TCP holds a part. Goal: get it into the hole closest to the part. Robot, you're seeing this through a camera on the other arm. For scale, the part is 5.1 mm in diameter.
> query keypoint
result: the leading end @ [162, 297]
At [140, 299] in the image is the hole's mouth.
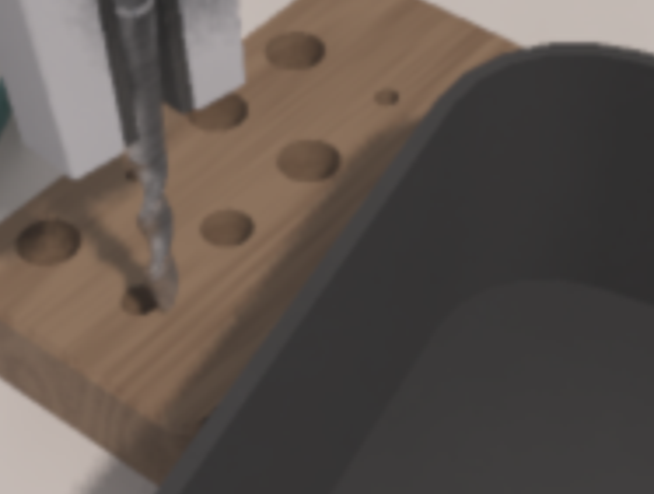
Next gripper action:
Swing the part's upper end 11° further from the camera, pivoting on its leading end. Move the part 3.3 mm to the left and 2.4 mm further from the camera. Then guide it straight in.
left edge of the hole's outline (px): [120, 301]
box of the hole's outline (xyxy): [120, 285, 160, 314]
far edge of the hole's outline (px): [138, 285]
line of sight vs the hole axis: 45°
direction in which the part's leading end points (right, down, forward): [0.03, 0.42, 0.91]
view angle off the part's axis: 34°
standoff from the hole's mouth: 2.3 mm
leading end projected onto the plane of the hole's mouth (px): [163, 308]
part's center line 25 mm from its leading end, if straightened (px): [146, 161]
